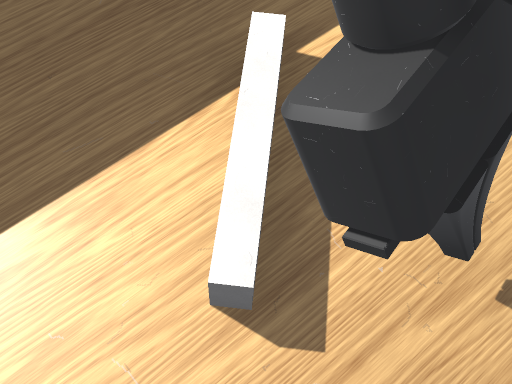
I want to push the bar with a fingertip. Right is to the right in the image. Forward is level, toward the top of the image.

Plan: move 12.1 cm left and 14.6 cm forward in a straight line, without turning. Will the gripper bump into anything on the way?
Yes
